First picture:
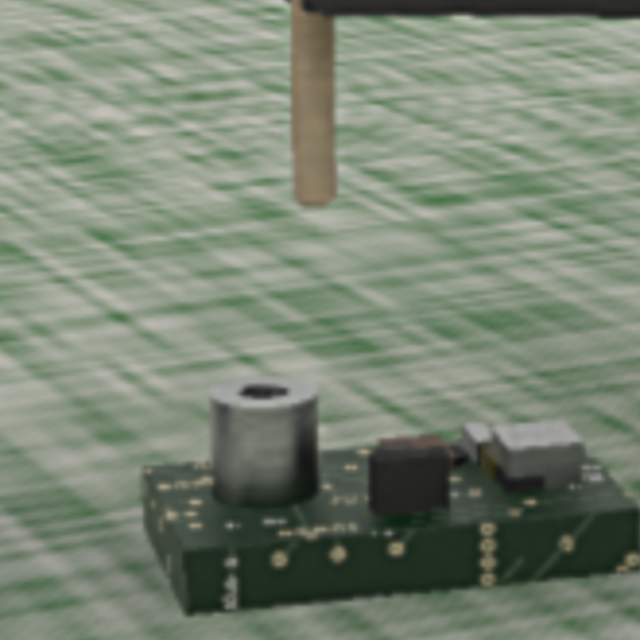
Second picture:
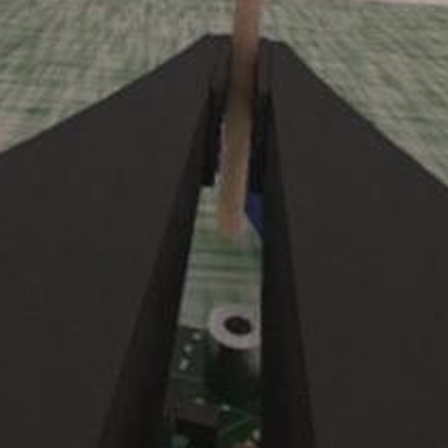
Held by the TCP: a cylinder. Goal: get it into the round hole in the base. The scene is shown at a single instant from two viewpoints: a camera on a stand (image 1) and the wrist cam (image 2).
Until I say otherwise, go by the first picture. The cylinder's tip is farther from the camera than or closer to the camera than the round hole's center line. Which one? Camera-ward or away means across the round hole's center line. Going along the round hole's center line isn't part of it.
Closer

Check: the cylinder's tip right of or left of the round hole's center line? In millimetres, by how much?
6 mm right

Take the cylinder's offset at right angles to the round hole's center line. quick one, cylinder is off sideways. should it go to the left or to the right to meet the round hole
to the left

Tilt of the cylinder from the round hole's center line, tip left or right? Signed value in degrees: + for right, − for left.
0

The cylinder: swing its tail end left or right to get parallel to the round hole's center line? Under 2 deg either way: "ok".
ok
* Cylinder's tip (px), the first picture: x=314, y=204
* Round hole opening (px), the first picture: x=263, y=391
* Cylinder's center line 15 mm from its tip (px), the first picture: x=313, y=70
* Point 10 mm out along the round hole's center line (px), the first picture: x=262, y=303
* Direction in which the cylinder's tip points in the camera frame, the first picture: [0.00, 0.99, 0.13]
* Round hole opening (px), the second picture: x=238, y=324
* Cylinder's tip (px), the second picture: x=227, y=232
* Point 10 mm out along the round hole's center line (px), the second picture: x=242, y=276
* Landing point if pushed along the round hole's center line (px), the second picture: x=218, y=340
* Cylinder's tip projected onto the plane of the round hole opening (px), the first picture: x=316, y=395
